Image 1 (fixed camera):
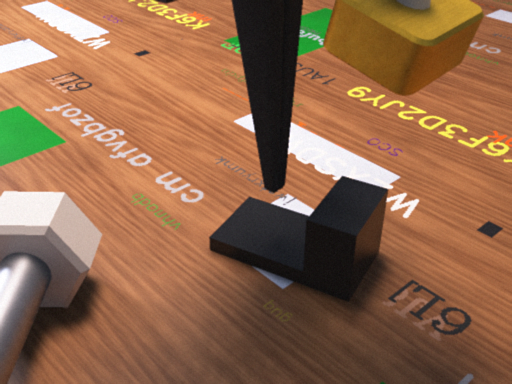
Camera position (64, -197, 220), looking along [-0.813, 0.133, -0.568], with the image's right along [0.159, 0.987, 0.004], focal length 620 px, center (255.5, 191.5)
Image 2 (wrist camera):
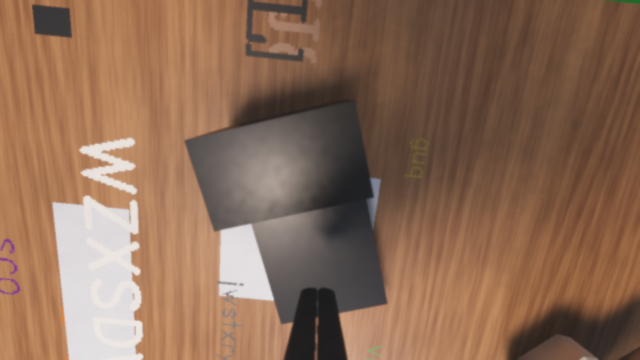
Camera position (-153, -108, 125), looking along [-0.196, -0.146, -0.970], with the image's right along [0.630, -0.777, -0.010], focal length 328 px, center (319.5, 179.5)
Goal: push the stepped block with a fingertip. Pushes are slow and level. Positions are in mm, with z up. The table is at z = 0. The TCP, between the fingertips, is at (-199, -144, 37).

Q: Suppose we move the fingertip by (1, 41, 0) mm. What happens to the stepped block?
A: It slides, and turns clockwise by about 10° (seen from above).
